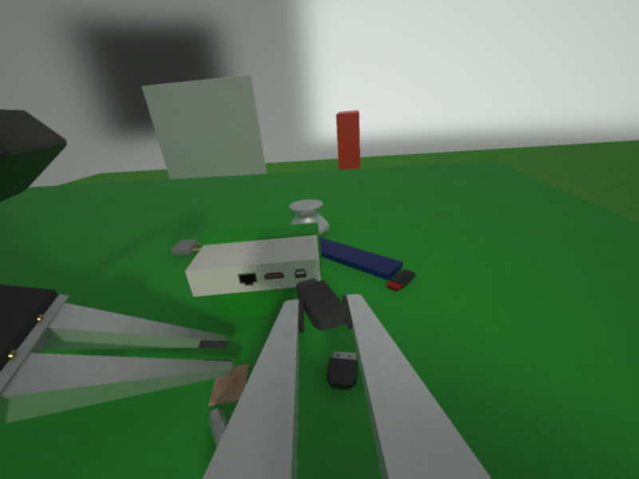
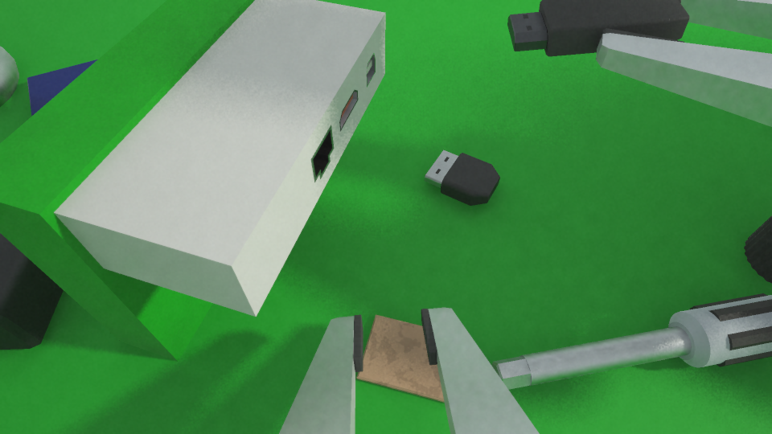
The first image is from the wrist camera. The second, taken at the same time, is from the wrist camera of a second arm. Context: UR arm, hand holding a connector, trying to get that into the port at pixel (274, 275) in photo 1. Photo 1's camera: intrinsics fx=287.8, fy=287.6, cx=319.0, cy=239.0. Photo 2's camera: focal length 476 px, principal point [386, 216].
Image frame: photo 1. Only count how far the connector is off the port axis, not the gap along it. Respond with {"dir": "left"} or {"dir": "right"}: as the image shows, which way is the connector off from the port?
{"dir": "right"}
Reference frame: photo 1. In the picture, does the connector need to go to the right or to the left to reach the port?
It needs to go to the left.
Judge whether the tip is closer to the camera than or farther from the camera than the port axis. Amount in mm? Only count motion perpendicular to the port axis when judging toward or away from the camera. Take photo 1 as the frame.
22.8 mm closer
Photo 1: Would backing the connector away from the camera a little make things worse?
No
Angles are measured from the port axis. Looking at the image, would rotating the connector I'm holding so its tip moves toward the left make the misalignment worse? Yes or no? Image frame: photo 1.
Yes
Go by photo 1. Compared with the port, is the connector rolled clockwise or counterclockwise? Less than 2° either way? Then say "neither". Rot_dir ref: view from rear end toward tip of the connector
neither
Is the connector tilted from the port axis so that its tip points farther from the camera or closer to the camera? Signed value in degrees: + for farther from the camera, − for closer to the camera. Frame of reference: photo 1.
10.5
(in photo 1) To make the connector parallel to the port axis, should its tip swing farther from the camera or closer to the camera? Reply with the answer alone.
Closer
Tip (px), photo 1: [306, 283]
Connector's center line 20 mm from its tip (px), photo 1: [316, 297]
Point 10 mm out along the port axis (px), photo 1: [272, 283]
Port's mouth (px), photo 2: [348, 107]
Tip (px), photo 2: [511, 30]
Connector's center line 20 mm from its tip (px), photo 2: [583, 24]
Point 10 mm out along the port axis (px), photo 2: [380, 114]
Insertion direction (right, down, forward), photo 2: [-0.95, -0.25, 0.18]
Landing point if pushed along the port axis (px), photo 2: [376, 7]
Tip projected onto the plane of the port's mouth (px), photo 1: [306, 252]
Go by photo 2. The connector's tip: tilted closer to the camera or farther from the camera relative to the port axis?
Closer
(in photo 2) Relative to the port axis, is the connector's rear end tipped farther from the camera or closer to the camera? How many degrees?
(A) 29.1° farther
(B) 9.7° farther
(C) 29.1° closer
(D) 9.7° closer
B
